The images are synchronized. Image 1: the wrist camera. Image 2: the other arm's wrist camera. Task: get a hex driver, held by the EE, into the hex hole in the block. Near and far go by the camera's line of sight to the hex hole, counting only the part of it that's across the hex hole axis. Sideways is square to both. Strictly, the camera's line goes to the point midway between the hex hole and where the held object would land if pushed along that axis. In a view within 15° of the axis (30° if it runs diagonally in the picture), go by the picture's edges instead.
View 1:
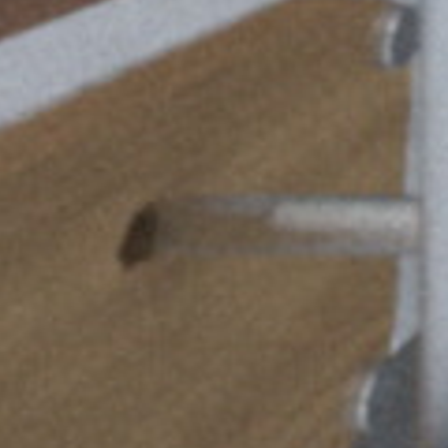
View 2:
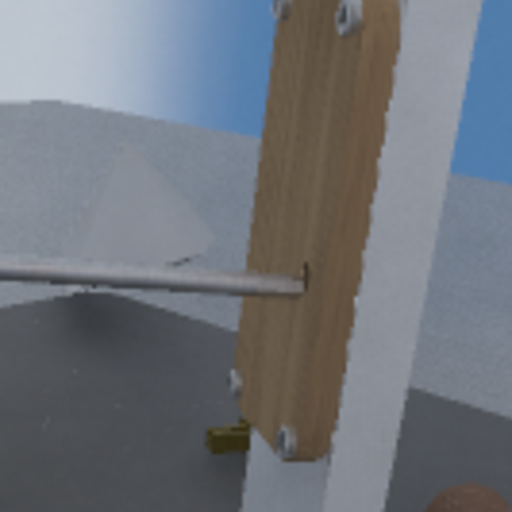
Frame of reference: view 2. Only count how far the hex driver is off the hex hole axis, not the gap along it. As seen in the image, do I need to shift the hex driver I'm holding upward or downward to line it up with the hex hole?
upward
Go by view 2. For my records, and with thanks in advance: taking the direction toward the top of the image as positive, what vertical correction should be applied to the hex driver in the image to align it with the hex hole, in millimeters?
+2.0 mm
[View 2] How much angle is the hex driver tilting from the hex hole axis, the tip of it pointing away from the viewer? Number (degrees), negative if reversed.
+5
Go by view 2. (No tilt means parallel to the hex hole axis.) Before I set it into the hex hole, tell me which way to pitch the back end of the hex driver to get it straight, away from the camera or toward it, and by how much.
Away from the camera by 5°
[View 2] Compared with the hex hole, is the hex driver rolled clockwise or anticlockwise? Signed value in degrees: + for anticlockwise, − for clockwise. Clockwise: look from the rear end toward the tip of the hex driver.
+17
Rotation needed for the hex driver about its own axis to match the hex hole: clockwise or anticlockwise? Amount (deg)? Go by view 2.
17° clockwise
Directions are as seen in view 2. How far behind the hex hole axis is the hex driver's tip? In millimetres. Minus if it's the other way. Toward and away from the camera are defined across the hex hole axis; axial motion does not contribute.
+0.4
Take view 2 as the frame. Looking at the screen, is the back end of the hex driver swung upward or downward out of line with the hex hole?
upward
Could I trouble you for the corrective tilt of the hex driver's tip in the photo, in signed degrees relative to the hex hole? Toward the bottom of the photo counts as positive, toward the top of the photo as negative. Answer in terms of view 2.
-3°
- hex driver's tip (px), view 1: (171, 224)
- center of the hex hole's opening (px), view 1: (146, 236)
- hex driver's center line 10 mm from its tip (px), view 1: (290, 224)
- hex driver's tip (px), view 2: (300, 287)
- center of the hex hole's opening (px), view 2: (304, 277)
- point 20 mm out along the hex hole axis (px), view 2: (207, 276)
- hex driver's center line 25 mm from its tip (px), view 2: (182, 279)
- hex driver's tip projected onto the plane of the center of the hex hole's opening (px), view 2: (303, 287)
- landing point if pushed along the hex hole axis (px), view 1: (164, 224)
